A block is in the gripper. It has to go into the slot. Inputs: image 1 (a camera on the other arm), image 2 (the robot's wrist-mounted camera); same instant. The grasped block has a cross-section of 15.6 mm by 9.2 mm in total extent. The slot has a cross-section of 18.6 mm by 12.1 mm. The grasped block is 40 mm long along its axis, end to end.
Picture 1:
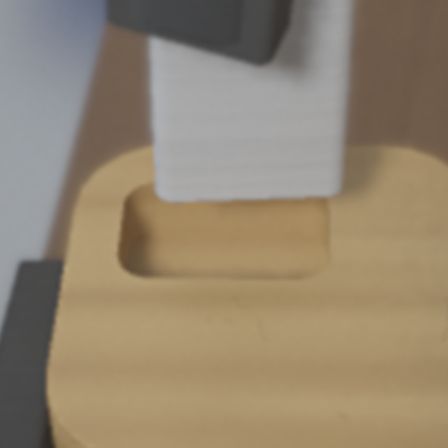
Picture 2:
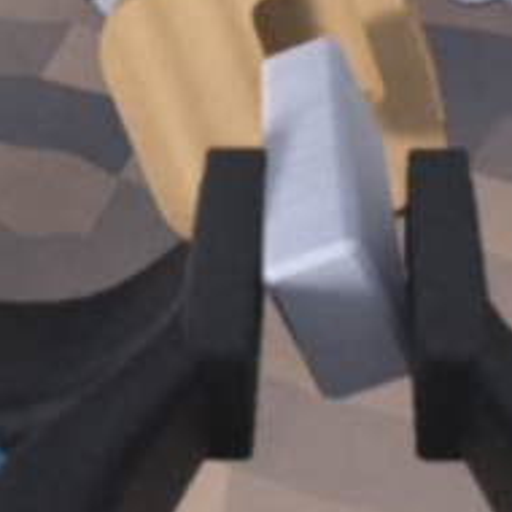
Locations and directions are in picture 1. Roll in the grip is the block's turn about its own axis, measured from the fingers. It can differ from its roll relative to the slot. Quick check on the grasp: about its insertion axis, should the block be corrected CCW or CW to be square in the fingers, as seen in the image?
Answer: CW
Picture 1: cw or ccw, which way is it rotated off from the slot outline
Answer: ccw
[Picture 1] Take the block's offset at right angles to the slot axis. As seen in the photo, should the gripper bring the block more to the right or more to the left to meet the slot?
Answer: It should bring it more to the left.
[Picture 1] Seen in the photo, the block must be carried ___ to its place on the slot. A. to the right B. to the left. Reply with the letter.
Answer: B
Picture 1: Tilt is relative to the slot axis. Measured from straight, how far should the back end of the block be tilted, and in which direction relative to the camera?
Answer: 2.4°, toward the camera
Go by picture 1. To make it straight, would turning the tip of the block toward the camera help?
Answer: No
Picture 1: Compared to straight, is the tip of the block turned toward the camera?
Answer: Yes
